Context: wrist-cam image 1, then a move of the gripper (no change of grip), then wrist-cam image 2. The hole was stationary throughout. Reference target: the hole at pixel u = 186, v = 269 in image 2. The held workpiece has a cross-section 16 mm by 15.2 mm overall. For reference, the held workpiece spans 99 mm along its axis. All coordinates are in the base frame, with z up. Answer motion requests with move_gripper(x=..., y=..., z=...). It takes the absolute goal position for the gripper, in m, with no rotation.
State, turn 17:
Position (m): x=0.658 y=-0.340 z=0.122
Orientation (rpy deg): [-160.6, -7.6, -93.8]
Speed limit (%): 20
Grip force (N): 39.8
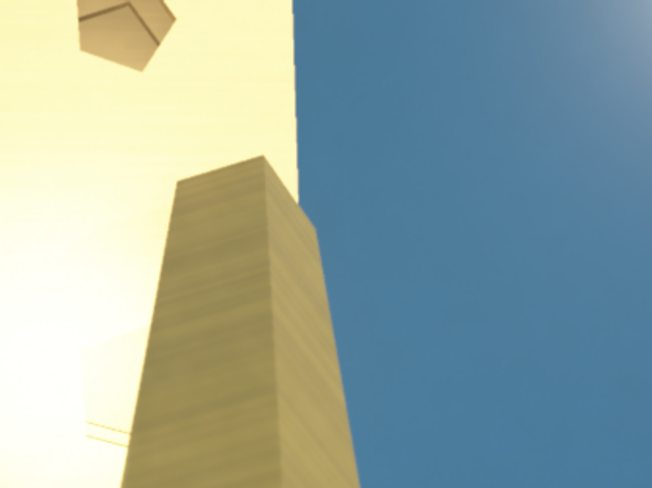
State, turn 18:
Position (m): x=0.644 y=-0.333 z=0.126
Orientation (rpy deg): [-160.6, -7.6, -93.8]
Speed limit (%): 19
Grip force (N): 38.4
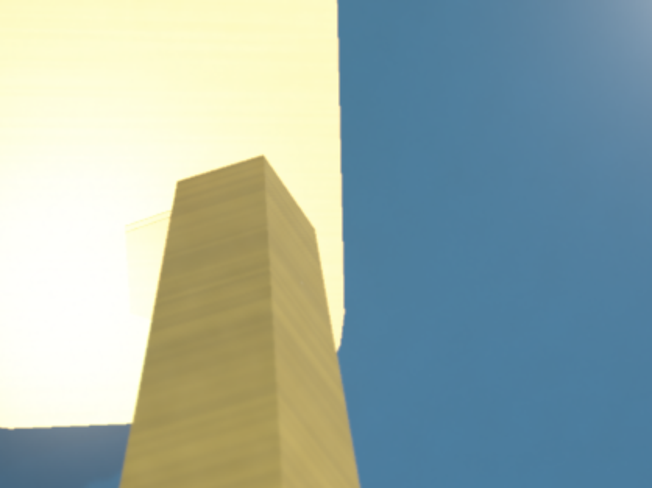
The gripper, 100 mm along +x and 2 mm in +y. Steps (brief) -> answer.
Now at x=0.644 y=-0.333 z=0.126
Move by x=0.100 y=0.002 z=0.000
x: 0.644 + 0.100 = 0.744
y: -0.333 + 0.002 = -0.331
z: 0.126 + 0.000 = 0.126
Answer: move_gripper(x=0.744, y=-0.331, z=0.126)
